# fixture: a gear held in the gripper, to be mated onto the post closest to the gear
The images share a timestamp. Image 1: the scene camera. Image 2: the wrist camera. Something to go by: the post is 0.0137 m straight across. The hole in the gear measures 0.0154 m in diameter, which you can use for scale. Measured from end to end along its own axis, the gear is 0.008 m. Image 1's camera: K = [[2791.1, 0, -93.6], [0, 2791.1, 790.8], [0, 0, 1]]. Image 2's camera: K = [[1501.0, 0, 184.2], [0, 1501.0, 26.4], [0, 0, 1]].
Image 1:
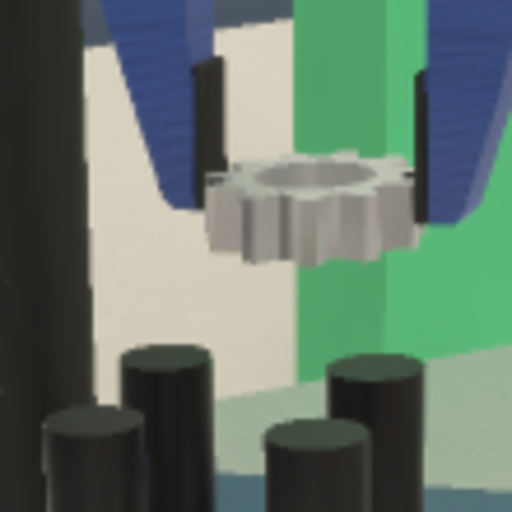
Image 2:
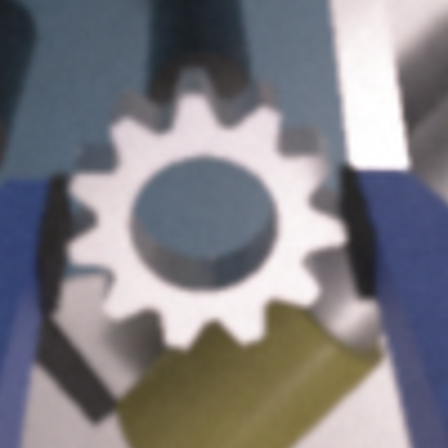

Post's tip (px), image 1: [316, 433]
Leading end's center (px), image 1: [314, 239]
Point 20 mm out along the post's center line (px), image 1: [315, 283]
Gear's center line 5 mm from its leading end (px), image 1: [314, 200]
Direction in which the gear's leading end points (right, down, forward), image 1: [0.07, 0.91, 0.42]
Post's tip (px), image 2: [199, 105]
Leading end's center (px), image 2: [203, 192]
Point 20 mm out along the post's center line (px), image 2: [202, 170]
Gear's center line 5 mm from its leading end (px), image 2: [203, 212]
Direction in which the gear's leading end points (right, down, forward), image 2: [0.00, -0.31, 0.95]
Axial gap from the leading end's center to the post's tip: 25.8 mm
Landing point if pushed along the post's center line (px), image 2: [199, 105]
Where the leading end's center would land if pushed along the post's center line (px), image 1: [316, 433]
